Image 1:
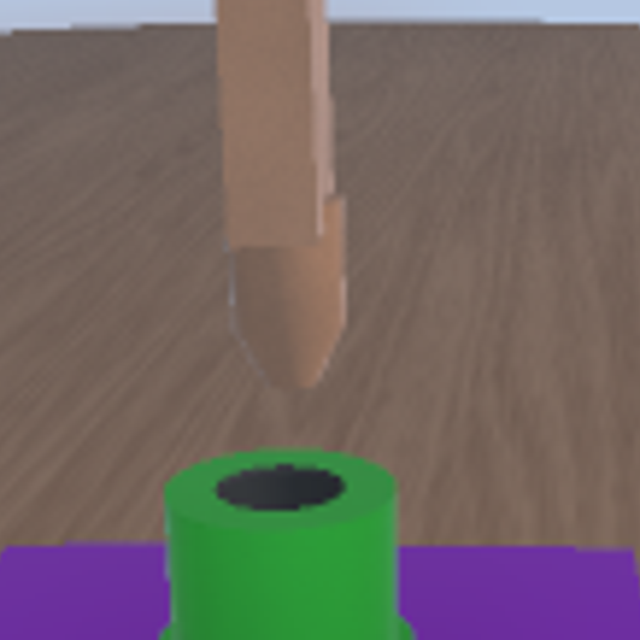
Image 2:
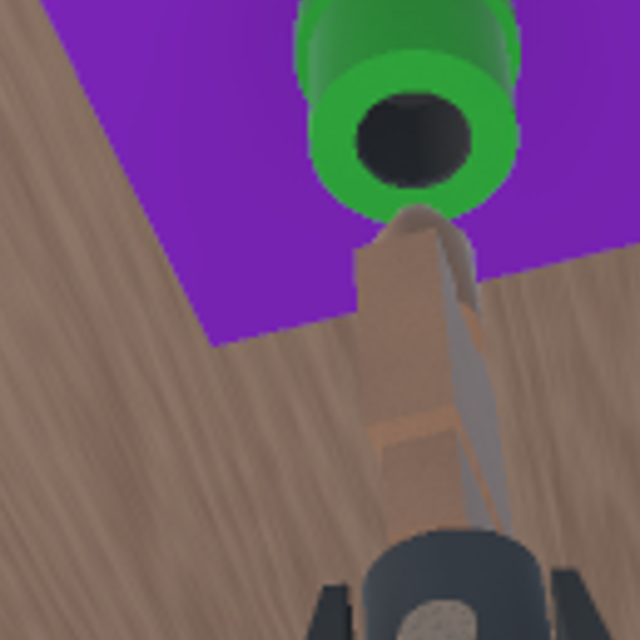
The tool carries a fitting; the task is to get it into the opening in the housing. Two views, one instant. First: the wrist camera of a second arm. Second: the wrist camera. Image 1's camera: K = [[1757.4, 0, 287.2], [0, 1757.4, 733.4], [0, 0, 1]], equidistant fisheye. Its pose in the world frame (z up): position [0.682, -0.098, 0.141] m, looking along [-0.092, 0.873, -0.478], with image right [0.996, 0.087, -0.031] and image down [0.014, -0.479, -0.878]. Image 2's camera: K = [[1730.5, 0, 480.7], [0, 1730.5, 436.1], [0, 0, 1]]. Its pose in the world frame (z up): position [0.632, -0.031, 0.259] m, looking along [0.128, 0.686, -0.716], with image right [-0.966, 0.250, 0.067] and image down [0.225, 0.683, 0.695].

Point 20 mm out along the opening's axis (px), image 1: [274, 325]
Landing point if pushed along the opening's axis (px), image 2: [413, 170]
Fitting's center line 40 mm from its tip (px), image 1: [276, 46]
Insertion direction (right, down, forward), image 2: [-0.07, -0.69, 0.72]
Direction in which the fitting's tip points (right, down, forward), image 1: [0.04, 0.89, 0.45]
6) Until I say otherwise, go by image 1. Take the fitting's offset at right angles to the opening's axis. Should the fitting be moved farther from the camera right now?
No
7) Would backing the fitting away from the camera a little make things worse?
Yes
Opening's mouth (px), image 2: [413, 141]
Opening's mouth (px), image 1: [280, 487]
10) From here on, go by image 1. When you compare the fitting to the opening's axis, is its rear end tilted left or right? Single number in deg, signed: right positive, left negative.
-0.7
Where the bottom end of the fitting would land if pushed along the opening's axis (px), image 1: [294, 474]
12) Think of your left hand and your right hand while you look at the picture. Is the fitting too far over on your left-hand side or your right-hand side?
It's too far over on the right-hand side.
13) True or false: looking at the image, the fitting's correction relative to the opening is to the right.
False
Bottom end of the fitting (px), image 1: [291, 381]
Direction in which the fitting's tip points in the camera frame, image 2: [-0.09, -0.71, 0.70]
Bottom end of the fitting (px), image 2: [417, 223]
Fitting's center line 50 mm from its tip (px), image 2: [445, 509]
